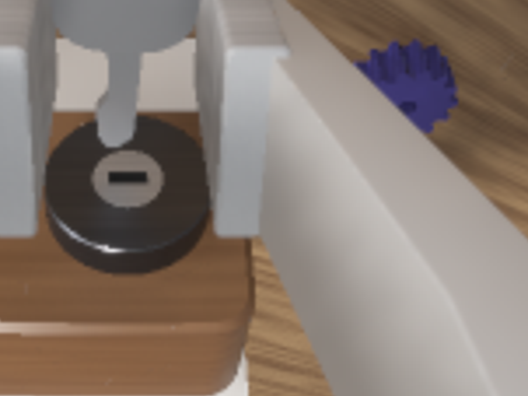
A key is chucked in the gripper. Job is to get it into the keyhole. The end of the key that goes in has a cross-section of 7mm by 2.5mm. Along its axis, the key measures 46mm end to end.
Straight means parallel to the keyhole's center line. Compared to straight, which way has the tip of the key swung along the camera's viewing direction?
Toward the camera
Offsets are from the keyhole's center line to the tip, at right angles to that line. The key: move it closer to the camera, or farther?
Closer
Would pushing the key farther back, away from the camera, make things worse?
Yes
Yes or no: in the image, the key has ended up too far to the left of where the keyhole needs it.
Yes
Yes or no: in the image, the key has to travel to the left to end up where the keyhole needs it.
No
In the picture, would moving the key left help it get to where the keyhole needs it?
No
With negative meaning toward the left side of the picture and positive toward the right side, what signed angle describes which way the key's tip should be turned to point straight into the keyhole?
+4°
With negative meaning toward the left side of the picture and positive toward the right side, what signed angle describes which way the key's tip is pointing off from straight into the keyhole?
-4°
